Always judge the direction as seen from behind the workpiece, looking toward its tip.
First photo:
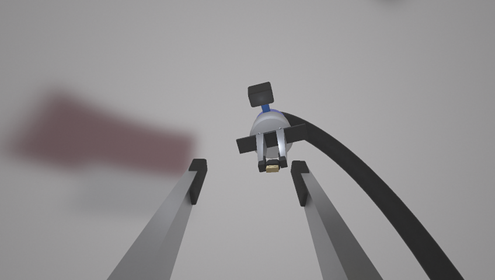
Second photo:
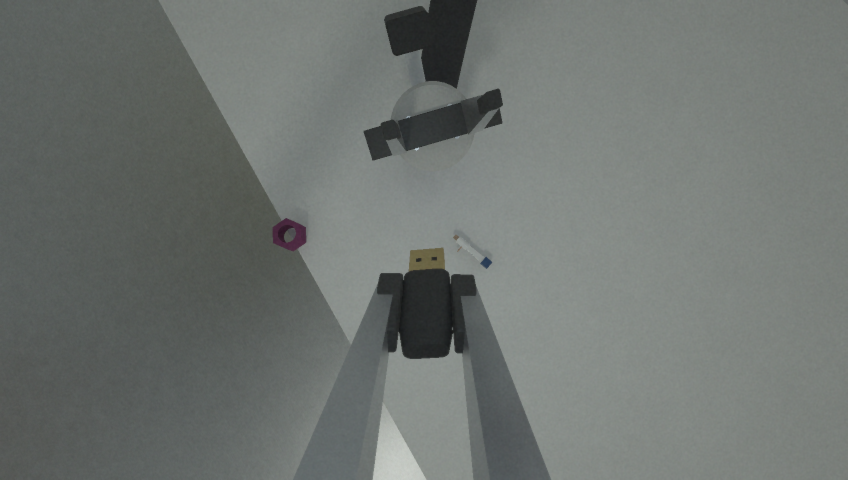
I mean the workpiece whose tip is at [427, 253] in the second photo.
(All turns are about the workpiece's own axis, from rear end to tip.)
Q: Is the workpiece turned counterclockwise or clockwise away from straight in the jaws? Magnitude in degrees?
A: Counterclockwise, 7.8°
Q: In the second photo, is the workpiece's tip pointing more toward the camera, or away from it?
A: Away
